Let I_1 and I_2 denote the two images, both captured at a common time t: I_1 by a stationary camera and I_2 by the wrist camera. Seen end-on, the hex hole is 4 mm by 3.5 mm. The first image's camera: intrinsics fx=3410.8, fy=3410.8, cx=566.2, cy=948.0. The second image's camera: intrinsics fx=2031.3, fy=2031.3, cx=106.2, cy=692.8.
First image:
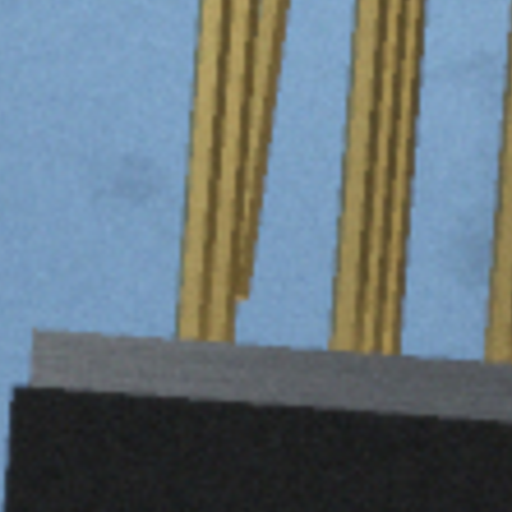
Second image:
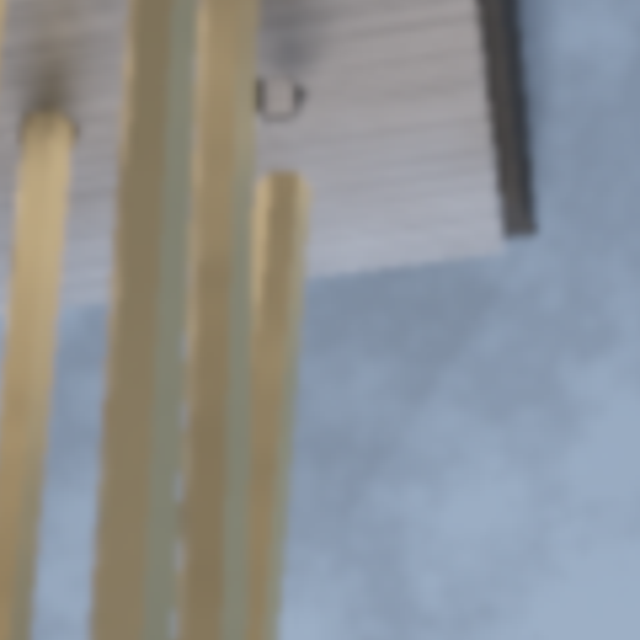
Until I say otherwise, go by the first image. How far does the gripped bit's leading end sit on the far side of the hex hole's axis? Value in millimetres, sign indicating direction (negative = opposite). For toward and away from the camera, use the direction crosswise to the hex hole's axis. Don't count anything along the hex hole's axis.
-1.1
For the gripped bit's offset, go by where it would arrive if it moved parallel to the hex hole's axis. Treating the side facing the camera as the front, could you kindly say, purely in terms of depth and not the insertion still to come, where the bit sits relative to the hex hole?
In front of it
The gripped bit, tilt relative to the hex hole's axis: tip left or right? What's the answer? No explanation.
Left
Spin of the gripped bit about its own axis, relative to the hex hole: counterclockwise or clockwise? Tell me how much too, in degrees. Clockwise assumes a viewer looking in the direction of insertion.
Hard to tell from this view: probably between 26° clockwise and 4° counterclockwise. I'd look again from closer, or from another side.
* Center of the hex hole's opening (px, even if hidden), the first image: [239, 385]
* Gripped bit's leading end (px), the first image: [234, 299]
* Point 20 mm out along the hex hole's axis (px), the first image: [252, 202]
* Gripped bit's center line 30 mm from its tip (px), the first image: [271, 26]
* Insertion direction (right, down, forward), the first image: [-0.08, 1.00, 0.06]
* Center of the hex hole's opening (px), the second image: [273, 100]
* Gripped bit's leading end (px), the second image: [284, 185]
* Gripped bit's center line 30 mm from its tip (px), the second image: [252, 584]
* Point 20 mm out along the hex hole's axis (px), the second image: [270, 331]
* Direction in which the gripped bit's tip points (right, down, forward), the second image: [0.10, -0.88, 0.46]
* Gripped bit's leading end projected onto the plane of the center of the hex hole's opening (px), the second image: [285, 83]
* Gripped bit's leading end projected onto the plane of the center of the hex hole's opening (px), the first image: [227, 383]
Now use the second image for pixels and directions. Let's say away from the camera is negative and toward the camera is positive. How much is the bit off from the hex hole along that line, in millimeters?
+1.5 mm
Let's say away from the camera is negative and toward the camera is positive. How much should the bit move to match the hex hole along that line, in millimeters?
-1.5 mm
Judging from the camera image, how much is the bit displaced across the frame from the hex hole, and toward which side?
0.8 mm toward the right
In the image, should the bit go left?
Yes
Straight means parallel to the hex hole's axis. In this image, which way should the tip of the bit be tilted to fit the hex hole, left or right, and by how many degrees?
Left, 3 degrees
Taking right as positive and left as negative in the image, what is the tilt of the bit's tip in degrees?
3°
